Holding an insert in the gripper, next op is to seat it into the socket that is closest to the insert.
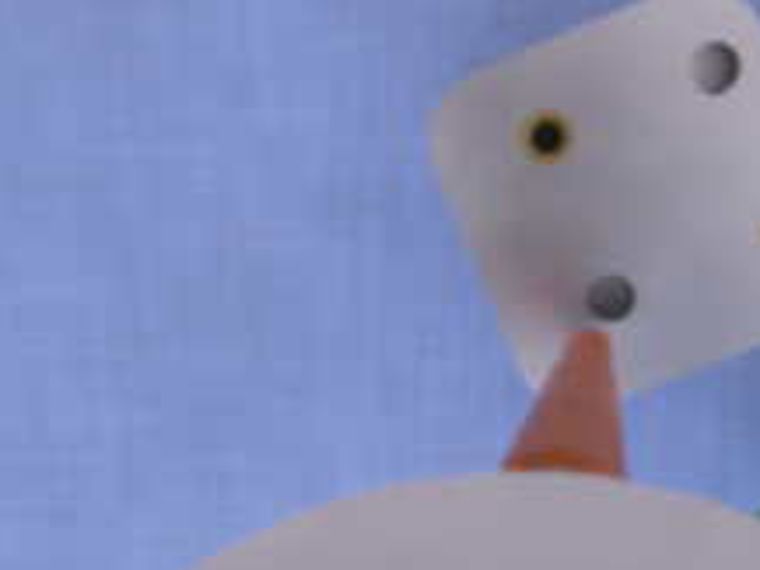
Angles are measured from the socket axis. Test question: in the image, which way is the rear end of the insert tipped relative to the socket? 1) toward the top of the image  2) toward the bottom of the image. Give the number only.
2
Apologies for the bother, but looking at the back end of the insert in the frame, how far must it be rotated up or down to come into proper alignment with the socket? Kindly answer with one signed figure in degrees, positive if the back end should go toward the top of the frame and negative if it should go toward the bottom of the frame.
+6°
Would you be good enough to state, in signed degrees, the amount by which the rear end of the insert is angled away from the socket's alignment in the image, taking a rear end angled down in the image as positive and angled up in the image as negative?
+6°
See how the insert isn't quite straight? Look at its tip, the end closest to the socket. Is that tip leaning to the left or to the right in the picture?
Right
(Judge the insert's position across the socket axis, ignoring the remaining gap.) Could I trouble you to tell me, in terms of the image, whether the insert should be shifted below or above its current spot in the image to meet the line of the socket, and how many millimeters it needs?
Above, 6 mm
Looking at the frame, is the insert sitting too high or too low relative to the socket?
Too low
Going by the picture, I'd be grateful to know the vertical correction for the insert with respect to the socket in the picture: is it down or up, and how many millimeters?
Up, 6 mm
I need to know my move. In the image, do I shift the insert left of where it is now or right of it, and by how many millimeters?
Right of it, 4 mm
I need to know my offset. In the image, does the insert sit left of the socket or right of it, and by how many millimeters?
Left of it, 4 mm
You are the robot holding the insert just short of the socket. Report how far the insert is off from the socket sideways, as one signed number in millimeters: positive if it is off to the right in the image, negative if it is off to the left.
-4 mm
